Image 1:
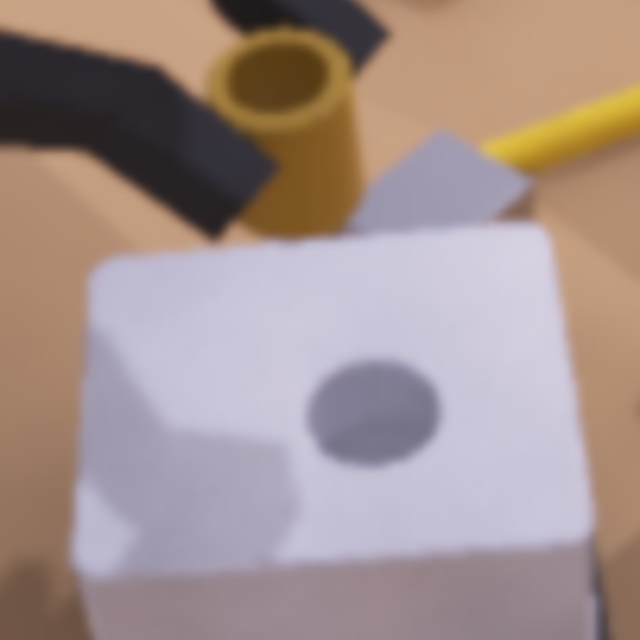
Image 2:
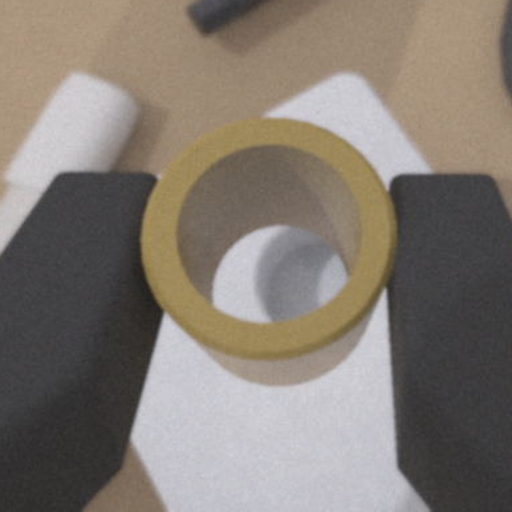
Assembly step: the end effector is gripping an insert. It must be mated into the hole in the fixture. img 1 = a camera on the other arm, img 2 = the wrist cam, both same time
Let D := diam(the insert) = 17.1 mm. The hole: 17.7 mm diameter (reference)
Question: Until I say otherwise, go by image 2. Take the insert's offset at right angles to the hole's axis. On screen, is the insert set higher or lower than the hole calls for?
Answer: lower
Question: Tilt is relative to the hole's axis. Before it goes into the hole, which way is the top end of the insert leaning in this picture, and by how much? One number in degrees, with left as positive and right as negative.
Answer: -2°
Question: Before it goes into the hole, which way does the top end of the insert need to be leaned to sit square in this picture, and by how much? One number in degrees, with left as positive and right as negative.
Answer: 2°
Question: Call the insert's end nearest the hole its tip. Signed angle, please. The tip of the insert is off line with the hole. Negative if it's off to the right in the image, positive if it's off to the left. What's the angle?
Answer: 2°
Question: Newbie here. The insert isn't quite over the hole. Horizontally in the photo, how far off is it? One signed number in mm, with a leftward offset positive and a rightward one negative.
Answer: +2 mm
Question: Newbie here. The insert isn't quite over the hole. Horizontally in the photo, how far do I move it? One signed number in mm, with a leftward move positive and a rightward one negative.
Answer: -2 mm
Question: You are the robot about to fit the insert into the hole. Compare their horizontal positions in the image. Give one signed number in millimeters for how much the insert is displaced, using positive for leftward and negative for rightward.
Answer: +2 mm
